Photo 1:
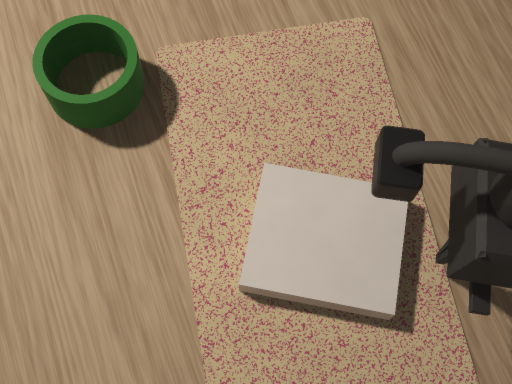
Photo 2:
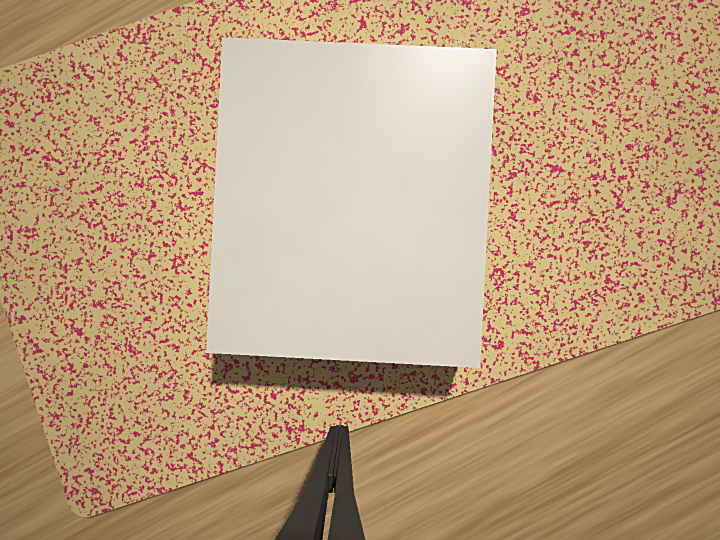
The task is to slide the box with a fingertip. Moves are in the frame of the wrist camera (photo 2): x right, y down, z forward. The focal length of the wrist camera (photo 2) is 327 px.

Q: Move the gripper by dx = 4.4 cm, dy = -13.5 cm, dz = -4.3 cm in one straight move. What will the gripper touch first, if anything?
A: Nothing

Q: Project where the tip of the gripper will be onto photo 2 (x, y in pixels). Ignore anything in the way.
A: [476, 57]

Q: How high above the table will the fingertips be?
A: 5.7 cm

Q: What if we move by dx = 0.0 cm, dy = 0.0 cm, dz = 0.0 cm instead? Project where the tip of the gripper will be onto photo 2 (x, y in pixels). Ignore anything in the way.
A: [339, 432]

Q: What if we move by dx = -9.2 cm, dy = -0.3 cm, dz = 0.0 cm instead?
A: [127, 424]

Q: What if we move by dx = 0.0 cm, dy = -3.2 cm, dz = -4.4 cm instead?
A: [330, 399]

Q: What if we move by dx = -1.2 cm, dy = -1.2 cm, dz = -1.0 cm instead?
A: [309, 415]
